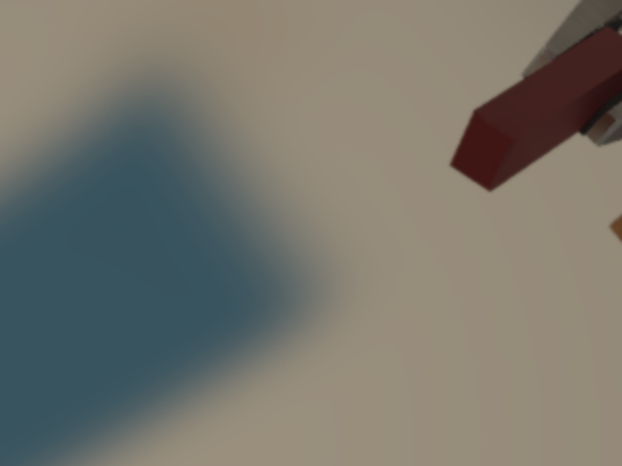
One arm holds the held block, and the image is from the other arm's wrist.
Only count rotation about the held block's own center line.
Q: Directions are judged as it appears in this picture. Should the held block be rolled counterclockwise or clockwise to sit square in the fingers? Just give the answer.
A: clockwise
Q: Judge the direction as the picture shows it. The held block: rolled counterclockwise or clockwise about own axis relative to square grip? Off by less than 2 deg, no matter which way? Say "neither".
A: counterclockwise
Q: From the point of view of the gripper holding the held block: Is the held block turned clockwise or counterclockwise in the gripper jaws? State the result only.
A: clockwise
